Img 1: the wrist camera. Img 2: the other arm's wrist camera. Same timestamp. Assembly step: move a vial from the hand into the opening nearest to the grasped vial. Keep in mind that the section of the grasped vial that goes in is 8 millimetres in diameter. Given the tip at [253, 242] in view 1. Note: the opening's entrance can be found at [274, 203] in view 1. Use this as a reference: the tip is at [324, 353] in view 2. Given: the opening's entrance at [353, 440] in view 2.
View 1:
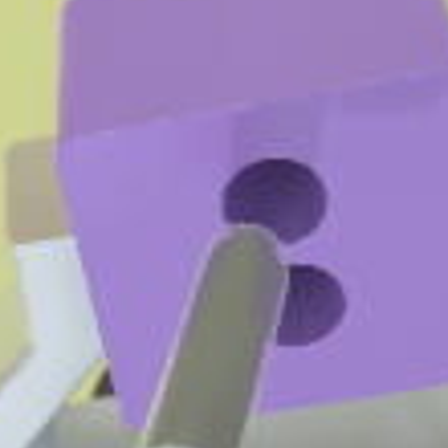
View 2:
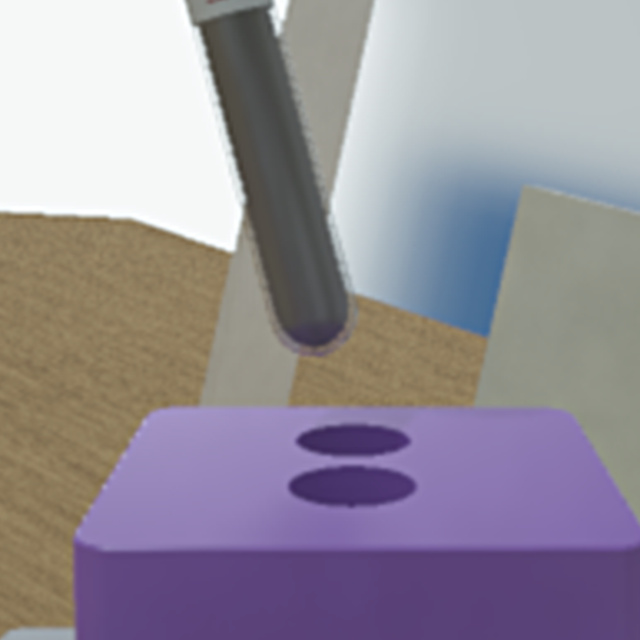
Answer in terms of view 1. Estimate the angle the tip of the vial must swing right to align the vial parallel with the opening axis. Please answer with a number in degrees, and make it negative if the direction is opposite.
-15
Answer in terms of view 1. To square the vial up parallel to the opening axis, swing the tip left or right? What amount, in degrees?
Left, 15°
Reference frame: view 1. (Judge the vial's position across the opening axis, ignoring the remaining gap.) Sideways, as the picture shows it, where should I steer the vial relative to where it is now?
Further right
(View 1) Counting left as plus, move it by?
-2.6 mm
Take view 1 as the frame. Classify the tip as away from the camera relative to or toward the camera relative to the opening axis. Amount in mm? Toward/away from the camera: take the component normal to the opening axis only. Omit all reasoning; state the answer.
Toward, 1.3 mm
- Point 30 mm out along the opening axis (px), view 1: [314, 419]
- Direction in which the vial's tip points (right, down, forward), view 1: [0.27, -0.42, 0.86]
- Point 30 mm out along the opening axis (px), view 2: [353, 106]
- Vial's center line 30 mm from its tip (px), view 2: [238, 34]
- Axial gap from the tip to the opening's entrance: 7.5 mm
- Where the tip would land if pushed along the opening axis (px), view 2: [324, 435]
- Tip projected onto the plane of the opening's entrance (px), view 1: [245, 196]
